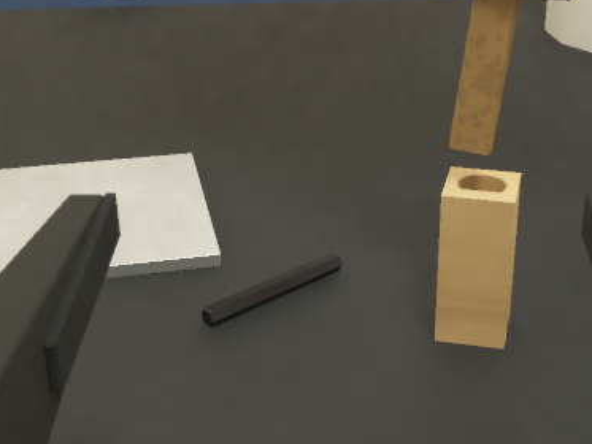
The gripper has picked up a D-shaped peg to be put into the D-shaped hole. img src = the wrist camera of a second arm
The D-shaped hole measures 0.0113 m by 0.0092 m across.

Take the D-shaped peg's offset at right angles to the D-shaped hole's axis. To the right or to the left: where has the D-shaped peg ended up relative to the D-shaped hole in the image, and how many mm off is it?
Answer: To the left, 3.2 mm
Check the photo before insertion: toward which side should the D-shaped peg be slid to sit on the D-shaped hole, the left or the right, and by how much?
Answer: The right, 3.2 mm
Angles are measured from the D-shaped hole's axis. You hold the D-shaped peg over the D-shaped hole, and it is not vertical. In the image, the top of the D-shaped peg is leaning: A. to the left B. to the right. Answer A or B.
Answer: B
